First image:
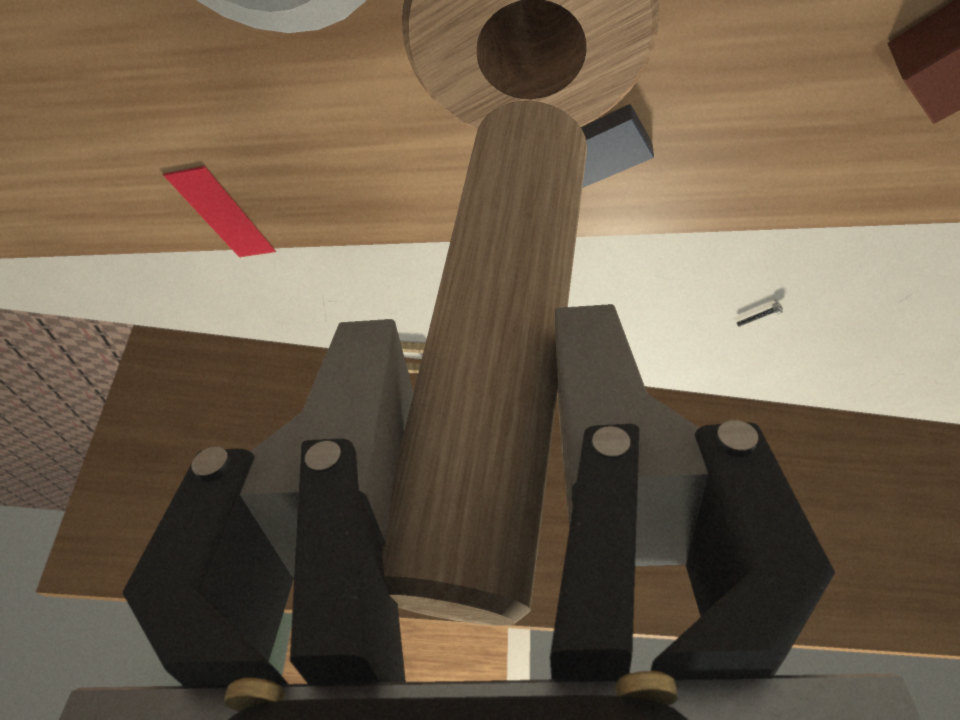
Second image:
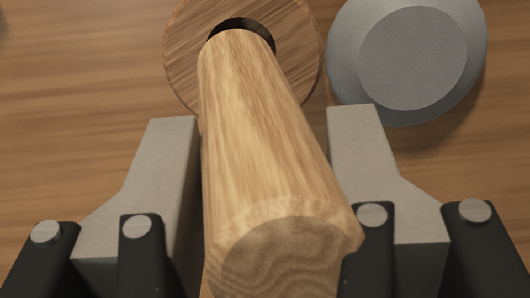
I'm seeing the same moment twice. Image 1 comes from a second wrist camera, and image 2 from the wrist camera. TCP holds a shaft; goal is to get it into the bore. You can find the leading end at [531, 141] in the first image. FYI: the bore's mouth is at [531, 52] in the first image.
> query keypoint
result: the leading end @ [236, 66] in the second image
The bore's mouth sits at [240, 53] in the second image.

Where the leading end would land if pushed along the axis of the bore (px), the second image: [239, 43]
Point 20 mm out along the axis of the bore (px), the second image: [238, 71]
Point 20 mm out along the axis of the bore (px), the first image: [530, 111]

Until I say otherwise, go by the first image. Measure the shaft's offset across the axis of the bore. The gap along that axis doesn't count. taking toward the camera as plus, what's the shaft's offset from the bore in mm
-3.6 mm
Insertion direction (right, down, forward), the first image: [0.04, -0.87, 0.49]
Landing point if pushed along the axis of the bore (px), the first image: [532, 66]
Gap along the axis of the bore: 25.0 mm
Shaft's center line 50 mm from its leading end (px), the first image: [496, 337]
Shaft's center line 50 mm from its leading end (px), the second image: [254, 135]

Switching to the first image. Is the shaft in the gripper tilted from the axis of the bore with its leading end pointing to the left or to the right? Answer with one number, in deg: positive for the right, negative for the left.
+7

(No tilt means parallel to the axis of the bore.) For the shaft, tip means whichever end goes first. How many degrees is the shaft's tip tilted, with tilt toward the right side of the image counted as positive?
7°

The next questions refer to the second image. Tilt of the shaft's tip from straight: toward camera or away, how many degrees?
Away, 2°

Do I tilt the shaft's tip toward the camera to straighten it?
Yes.

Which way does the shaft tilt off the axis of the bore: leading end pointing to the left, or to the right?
Left

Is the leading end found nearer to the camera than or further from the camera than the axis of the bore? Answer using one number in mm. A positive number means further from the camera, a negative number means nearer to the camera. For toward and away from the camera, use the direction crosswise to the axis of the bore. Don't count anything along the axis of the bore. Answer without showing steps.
-3.4

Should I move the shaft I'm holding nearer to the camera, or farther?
I should move it farther.
